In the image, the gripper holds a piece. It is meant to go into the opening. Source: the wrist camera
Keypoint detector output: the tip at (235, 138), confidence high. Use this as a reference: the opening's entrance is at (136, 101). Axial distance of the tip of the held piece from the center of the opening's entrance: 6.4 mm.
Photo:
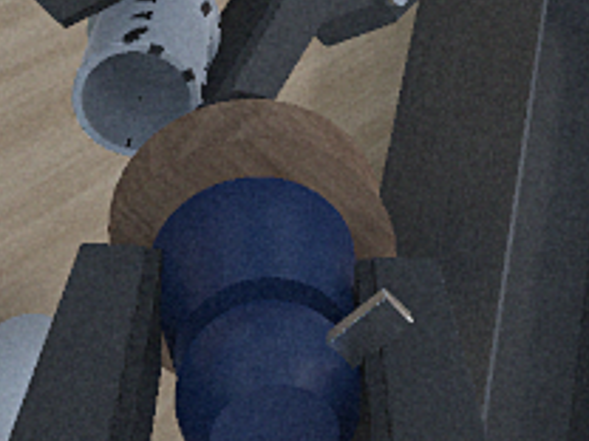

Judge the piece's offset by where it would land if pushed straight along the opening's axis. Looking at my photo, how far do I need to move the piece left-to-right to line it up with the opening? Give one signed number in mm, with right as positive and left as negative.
-16 mm
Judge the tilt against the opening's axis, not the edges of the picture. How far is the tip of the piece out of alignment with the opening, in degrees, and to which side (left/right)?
6 degrees, left
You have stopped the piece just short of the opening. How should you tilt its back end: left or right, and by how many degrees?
Left, 6°
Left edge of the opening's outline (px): (81, 92)
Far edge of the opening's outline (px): (129, 148)
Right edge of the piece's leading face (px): (287, 143)
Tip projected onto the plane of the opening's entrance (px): (237, 116)
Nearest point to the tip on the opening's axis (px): (130, 123)
